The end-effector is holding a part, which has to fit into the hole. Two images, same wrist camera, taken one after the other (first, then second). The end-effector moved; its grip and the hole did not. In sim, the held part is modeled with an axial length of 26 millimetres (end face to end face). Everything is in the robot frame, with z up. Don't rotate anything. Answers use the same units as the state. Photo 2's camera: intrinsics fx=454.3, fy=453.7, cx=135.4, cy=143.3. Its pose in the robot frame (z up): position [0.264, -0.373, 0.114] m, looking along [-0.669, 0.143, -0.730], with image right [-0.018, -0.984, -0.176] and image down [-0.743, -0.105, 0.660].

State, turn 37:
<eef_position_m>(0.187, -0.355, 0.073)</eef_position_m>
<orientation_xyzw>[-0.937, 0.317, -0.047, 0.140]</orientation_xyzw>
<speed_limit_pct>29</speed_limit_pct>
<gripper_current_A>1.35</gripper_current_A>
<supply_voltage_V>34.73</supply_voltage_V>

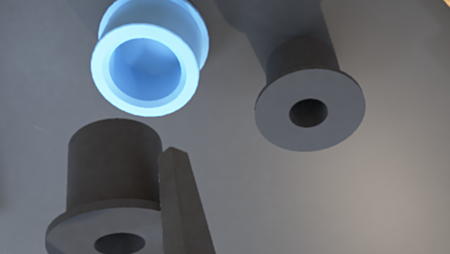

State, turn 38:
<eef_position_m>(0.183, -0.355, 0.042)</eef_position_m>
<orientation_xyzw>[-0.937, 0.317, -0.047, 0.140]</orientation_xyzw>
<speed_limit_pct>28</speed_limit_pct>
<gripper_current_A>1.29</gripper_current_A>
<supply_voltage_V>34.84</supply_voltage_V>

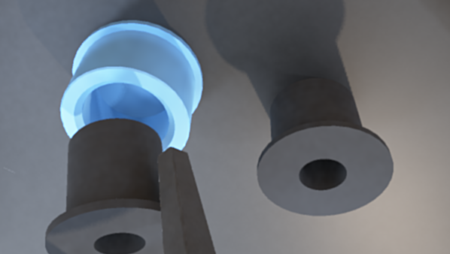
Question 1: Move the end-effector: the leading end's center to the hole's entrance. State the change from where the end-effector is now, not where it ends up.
(0.000, 0.000, -0.010)
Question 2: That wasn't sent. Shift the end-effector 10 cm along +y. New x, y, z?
(0.183, -0.255, 0.042)
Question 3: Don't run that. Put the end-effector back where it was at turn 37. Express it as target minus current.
(0.004, 0.000, 0.031)
